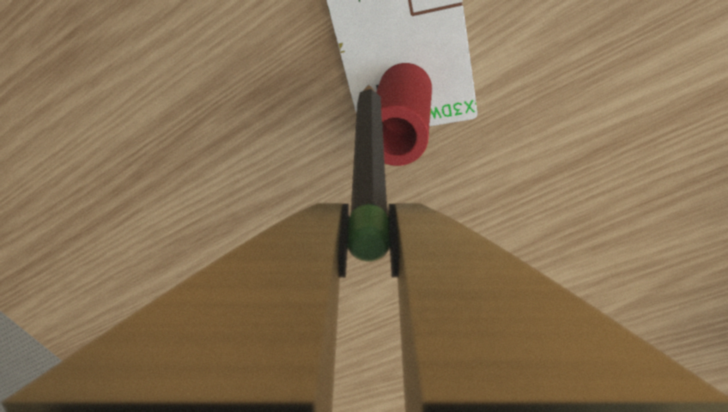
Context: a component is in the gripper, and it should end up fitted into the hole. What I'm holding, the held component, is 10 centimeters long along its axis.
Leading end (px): [368, 85]
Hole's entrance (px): [395, 137]
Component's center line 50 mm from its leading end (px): [368, 141]
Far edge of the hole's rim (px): [390, 155]
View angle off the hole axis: 25.2 degrees
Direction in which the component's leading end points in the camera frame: [0.00, -0.50, 0.86]
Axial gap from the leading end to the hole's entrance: 2 mm
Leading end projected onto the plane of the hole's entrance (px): [369, 83]
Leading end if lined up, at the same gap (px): [395, 139]
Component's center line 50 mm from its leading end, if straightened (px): [345, 146]

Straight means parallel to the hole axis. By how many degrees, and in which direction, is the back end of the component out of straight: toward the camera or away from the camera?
3.8°, toward the camera

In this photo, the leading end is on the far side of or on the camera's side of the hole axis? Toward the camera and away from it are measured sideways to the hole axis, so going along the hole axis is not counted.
Camera's side

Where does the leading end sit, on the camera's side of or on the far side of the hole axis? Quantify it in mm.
Camera's side, 17 mm

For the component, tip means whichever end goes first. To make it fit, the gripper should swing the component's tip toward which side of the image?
Right

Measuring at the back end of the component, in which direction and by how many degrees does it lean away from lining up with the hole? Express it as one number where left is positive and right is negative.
-6.8°

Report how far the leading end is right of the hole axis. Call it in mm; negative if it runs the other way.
-15

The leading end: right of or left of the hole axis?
Left
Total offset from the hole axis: 23 mm
